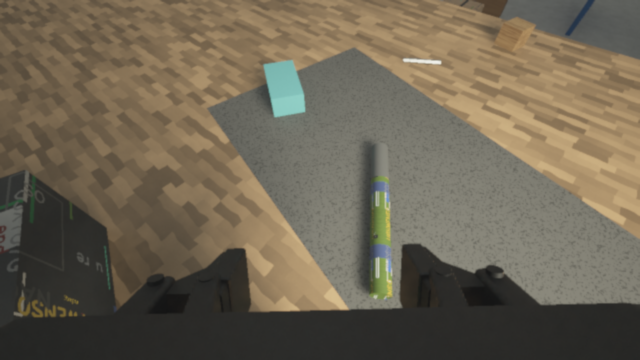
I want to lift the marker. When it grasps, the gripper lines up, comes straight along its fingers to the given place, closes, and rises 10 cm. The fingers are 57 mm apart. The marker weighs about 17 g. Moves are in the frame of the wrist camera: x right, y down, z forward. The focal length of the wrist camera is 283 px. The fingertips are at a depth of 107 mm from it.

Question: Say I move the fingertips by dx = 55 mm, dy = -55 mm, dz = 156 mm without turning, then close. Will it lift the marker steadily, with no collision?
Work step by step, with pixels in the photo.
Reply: Open fingertips: (350, 160) and (411, 158)
Their height above the table: 15 mm
Way in: clear.
The fingers overlap it by 14 mm from their tips.
Width at the pads: 16 mm
Once gripped, the pads press on it about 10° from head-on.
Weight: about 17 g
Center of mass: (380, 209)
The pads can hold that.
Answer: Yes.
